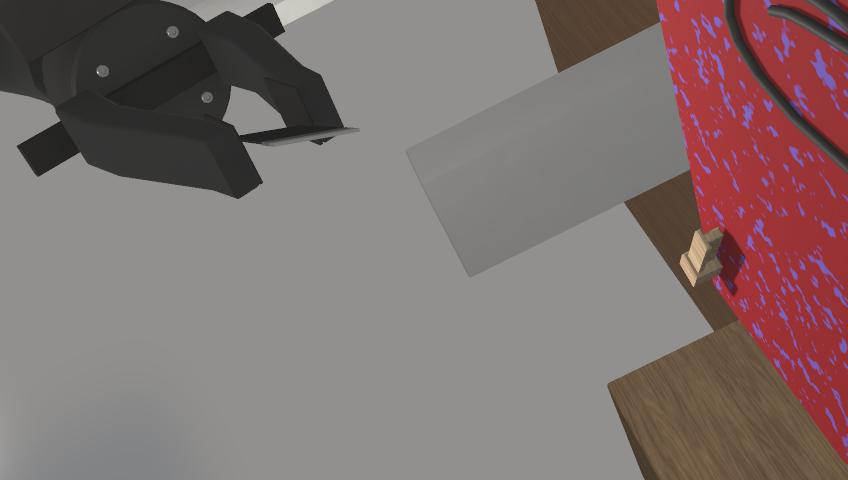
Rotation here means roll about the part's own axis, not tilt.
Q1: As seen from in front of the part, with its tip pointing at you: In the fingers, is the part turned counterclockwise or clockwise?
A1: Clockwise
